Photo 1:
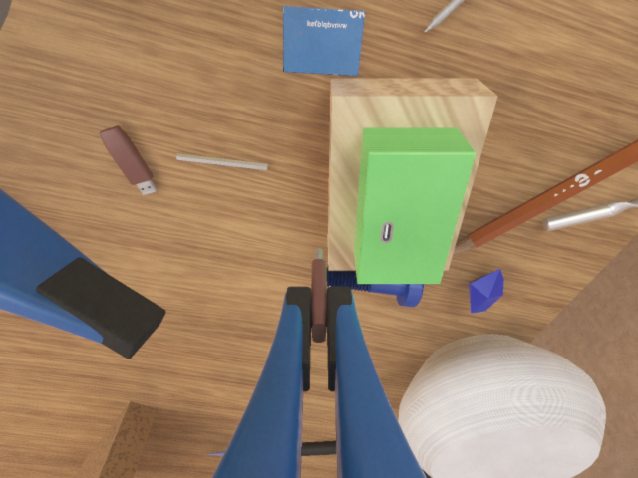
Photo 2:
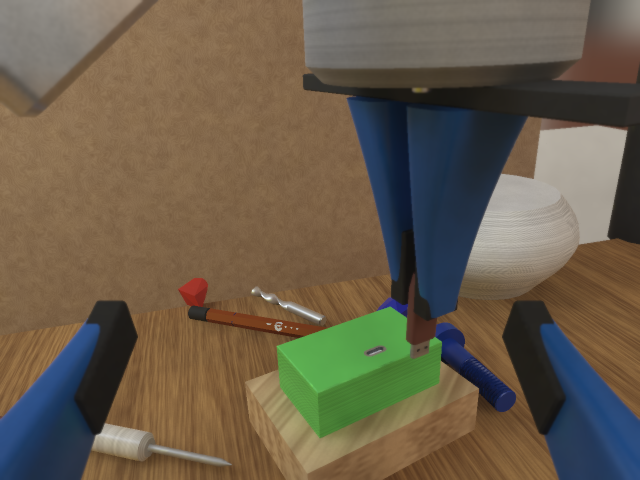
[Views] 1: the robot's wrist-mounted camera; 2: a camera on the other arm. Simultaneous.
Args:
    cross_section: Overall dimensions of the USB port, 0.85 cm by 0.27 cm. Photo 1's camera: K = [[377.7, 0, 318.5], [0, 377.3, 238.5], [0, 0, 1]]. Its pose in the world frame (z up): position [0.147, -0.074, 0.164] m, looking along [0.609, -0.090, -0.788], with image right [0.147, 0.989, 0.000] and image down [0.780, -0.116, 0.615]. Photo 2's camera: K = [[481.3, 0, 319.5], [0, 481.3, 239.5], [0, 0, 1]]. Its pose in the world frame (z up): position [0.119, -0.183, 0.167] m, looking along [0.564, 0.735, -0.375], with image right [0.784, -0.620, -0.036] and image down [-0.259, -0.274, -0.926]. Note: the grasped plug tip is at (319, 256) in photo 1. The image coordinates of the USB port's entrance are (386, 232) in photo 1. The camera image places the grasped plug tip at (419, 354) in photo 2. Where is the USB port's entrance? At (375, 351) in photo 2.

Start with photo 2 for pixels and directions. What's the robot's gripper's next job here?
Move the grasped plug 17.2 mm left and 20.4 mm away from the camera. Then slide it straight in.
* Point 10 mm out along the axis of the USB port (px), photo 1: (390, 248)
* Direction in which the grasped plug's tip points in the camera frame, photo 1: [0.00, -0.64, 0.77]
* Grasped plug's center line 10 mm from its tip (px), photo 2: (421, 331)
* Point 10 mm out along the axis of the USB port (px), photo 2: (375, 330)
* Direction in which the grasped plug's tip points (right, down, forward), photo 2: [0.01, 0.93, 0.36]
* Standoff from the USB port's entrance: 13.9 mm
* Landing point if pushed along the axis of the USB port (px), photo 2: (417, 385)
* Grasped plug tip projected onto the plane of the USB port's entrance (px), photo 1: (319, 233)
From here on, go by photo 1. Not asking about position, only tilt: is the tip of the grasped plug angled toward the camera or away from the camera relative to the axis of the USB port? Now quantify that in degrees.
2° toward
